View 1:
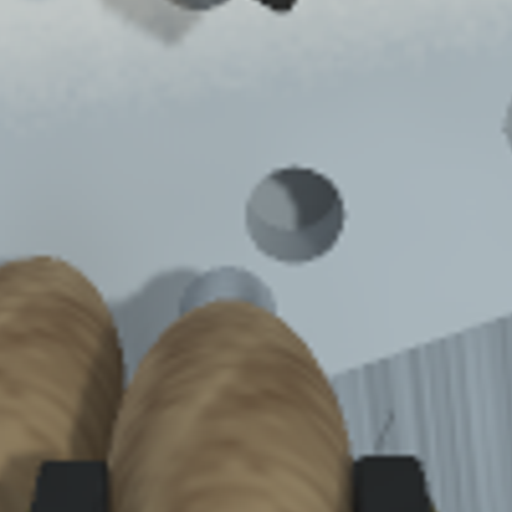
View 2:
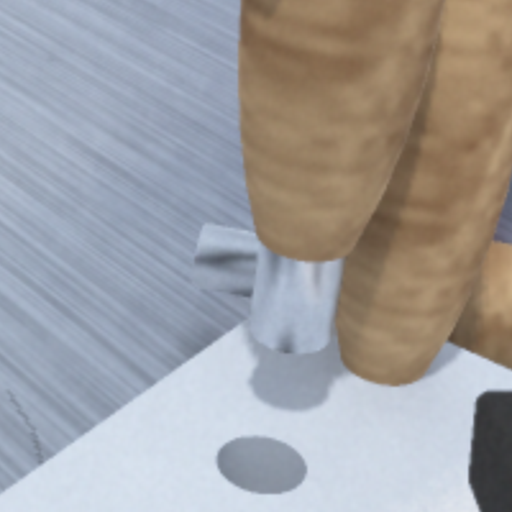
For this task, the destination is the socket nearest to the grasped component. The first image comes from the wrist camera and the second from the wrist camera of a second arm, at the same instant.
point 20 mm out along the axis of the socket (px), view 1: (299, 270)
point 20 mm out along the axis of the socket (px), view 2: (284, 324)
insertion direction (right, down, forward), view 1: [0.02, -0.38, 0.92]
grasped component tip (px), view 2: (290, 330)
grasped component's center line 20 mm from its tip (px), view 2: (313, 184)
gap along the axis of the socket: 13 mm
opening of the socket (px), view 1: (294, 215)
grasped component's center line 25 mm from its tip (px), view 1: (229, 396)
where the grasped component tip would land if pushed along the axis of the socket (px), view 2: (276, 416)
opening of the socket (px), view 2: (261, 464)
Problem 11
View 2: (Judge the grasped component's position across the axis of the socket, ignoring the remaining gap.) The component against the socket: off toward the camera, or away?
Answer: away
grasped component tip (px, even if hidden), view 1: (228, 312)
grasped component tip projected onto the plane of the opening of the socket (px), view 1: (228, 274)
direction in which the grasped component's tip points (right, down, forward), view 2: [-0.08, 0.86, 0.51]
